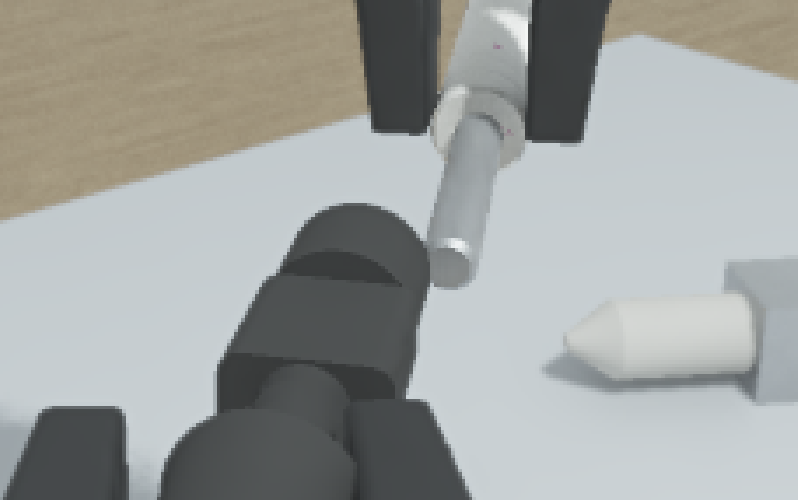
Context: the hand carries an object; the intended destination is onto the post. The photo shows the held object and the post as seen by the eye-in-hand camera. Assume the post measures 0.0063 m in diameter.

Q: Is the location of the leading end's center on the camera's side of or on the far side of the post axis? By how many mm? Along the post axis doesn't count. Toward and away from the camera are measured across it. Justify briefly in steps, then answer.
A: Leading end at (359, 268), post at (448, 267)
Gap along the axis ≈ 0.7 mm
Pushed straight on, it lands at (360, 265)
Its miss has a component of 23.1 px away from the camera
Scale that way ≈ 8.28 px/mm
Offset = 23.1 / 8.28 = 2.8 mm
So: 2.8 mm to the far side

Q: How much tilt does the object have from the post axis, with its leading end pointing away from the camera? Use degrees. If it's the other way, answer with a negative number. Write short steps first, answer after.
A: Leading end at (359, 268)
30 mm back along its center line: (305, 403)
If it were straight, that would be at (304, 426)
The difference has a component of 20.9 px towards the camera
At about 9.48 px/mm, that's 20.9 / 9.48 = 2.2 mm
Its tail end leans asin(2.2 / 30) = 4° that way, so its leading end points away from the camera
So: 4

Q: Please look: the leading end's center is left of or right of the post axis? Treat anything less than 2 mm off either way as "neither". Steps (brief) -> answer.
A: Leading end at (359, 268), post at (448, 267)
Gap along the axis ≈ 0.7 mm
Pushed straight on, it lands at (360, 265)
Its miss has a component of 84.5 px left
Scale that way ≈ 9.47 px/mm
Offset = 84.5 / 9.47 = 8.9 mm
So: Left

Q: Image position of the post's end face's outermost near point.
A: (454, 248)

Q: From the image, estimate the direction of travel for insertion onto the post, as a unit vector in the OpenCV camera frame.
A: [0.21, -0.37, 0.91]

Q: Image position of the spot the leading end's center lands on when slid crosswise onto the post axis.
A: (447, 270)

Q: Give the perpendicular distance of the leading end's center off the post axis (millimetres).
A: 9.3
